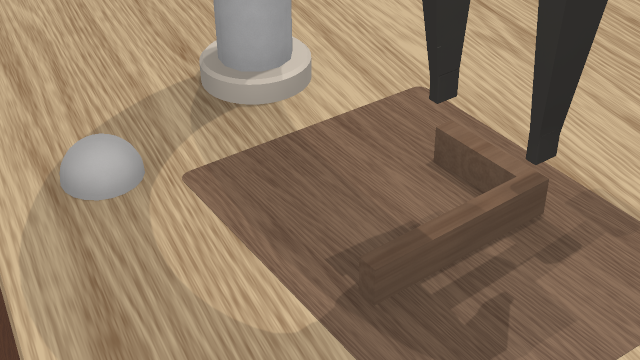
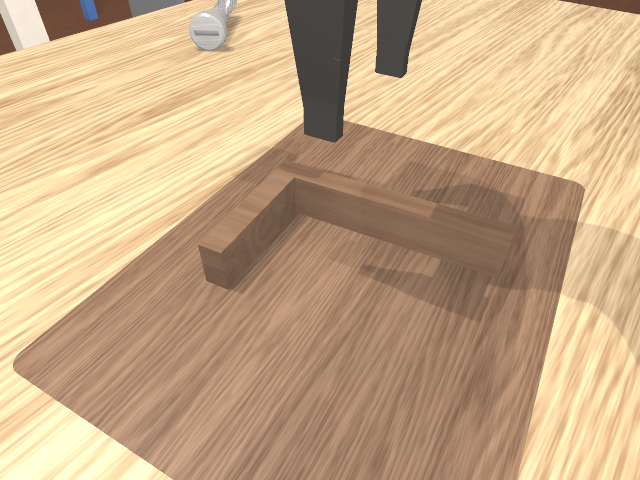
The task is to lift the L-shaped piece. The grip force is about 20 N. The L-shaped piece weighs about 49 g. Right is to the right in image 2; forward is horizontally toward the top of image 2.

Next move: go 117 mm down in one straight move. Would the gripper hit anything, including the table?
Yes.
